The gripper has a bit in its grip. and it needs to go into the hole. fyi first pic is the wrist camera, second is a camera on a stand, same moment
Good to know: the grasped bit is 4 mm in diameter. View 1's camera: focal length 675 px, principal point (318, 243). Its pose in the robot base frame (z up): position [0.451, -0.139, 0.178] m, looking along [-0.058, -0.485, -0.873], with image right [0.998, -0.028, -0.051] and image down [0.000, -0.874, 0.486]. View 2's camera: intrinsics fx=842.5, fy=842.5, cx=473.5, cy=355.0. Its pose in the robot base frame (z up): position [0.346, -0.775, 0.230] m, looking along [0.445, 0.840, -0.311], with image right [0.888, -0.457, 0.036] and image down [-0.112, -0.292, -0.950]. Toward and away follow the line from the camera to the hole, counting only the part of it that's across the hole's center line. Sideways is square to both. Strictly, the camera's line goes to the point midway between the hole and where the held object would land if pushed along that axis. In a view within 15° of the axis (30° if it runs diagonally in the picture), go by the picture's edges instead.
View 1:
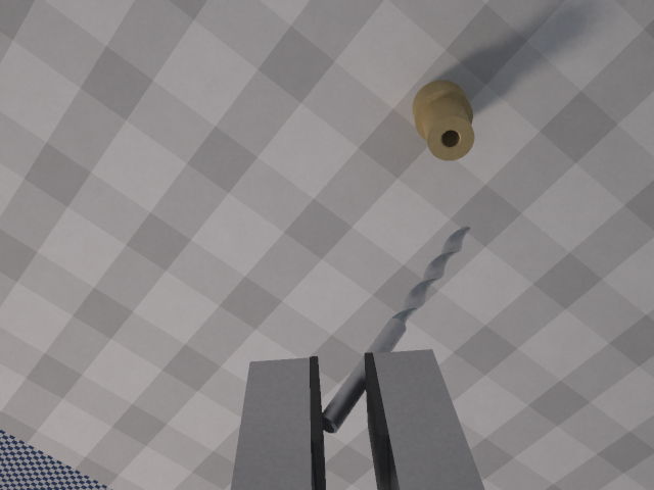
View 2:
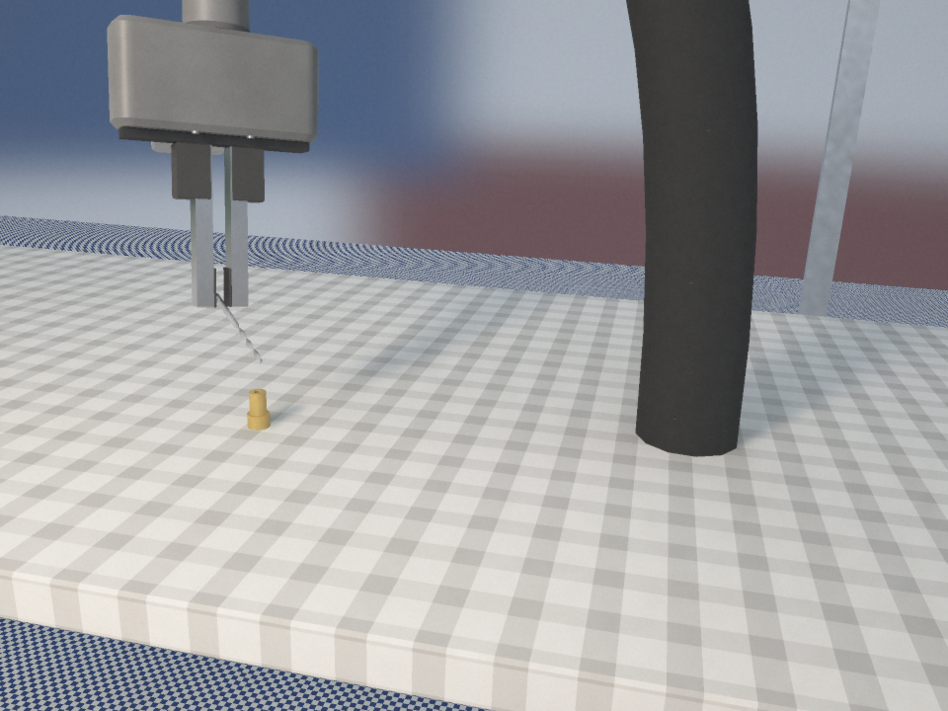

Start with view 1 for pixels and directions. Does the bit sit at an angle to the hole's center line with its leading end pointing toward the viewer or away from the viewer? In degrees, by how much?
0 degrees
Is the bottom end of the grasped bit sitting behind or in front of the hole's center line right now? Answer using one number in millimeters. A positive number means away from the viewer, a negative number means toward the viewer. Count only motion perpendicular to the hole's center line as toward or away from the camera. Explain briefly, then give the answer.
View 1: leading end at (463, 230), hole at (450, 139)
View 2: leading end at (261, 361), hole at (257, 391)
Let g be the gap along the axis, d the offset away from view 1's camera, and s the offset to the right in view 1
s ≈ -3.6 mm
In view 1 it looks 21.0 mm out along the axis: 0.37 g + 0.93 d + 0.03 s = 21.0
In view 2 it looks 20.8 mm out along the axis: 0.94 g - 0.3 d + 0.19 s = 20.8
Solving: g = 26.7 mm, d = 12.1 mm
Final answer: +12.1
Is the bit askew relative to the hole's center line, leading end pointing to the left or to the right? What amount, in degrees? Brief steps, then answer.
Leading end at (463, 230)
50 mm back along its center line: (359, 379)
If it were straight, that would be at (504, 369)
The difference has a component of 145.2 px to the left
At about 5.64 px/mm, that's 145.2 / 5.64 = 25.7 mm
Its rear end leans asin(25.7 / 50) = 31° that way, so its leading end points to the right
Final answer: right, 31 degrees
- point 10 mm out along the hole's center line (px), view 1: (455, 153)
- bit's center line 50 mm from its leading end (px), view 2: (224, 308)
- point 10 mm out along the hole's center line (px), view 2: (256, 378)
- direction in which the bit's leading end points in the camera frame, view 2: [0.32, 0.71, 0.63]
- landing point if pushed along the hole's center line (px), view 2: (262, 397)
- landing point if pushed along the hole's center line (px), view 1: (450, 183)
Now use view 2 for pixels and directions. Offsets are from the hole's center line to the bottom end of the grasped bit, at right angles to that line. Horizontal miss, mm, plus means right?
3.4 mm
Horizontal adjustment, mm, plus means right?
-3.4 mm
